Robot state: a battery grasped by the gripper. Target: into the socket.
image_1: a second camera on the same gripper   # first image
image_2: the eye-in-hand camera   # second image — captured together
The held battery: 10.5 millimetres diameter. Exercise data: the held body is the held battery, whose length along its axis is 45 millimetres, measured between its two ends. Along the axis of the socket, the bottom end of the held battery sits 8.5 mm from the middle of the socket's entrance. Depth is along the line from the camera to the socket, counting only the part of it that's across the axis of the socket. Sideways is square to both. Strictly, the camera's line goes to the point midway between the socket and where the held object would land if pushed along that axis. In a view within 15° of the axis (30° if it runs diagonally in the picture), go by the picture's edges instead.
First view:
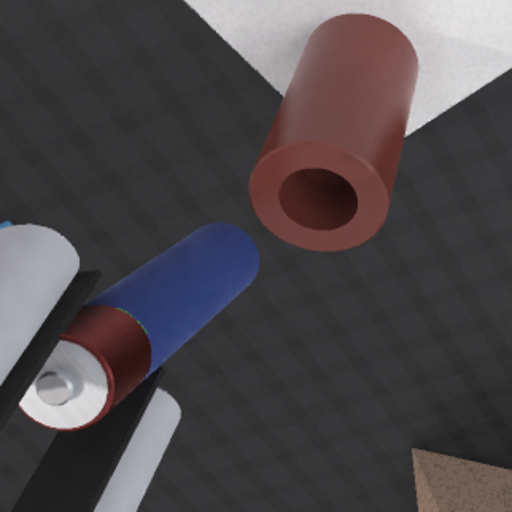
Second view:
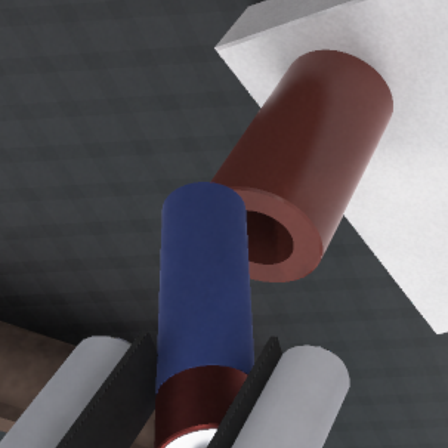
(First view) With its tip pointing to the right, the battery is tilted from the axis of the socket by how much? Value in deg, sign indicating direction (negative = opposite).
12
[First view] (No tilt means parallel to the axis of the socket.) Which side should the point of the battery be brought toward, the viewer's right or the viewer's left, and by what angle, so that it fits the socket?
The viewer's left, 12°
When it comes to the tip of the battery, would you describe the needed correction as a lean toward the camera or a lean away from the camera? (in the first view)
Toward
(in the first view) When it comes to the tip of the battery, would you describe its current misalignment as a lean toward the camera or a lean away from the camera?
Away
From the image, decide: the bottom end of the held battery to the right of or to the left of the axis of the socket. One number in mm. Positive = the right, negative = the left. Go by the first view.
-9.6
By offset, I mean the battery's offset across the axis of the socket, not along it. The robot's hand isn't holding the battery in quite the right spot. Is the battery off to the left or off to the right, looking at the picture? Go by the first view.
It's off to the left.
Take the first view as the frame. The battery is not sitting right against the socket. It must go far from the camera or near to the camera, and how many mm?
Near to the camera, by 8.5 mm.
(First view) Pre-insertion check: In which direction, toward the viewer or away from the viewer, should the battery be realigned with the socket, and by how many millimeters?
Toward the viewer, 8.5 mm
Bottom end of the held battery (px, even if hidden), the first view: (222, 258)
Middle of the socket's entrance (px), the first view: (318, 199)
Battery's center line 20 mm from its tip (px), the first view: (162, 305)
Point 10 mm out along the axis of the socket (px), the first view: (304, 242)
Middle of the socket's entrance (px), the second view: (256, 238)
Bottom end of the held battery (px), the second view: (204, 209)
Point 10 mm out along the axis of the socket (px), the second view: (230, 281)
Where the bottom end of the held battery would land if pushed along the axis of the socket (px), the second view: (228, 173)
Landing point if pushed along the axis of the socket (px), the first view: (238, 221)
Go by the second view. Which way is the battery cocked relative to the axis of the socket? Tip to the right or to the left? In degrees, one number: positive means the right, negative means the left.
-19
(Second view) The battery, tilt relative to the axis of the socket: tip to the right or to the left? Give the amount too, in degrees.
Left, 19 degrees
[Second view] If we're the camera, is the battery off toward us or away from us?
toward us
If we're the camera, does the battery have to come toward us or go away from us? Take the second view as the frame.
away from us
